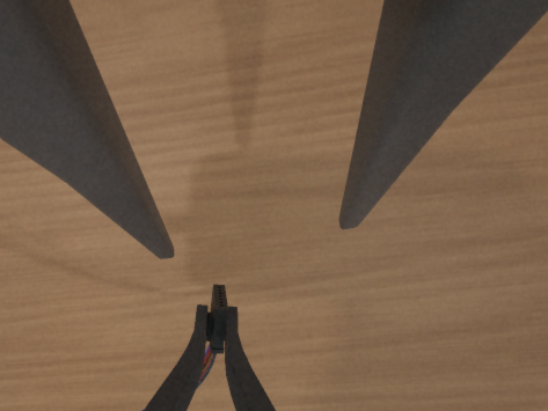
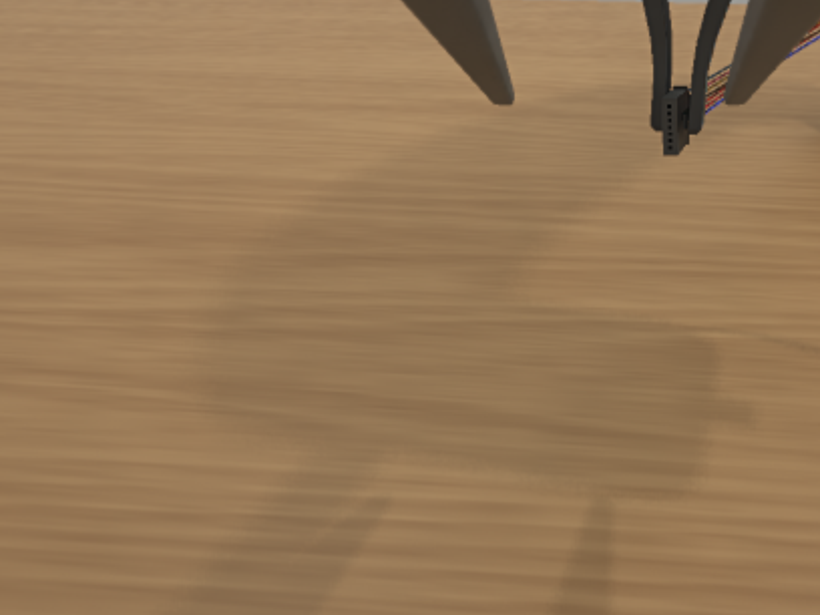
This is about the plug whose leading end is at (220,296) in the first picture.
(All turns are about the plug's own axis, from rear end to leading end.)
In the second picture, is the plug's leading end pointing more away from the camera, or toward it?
Toward
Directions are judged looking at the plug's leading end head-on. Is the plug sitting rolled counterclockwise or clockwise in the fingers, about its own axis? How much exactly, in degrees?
Counterclockwise, 5 degrees
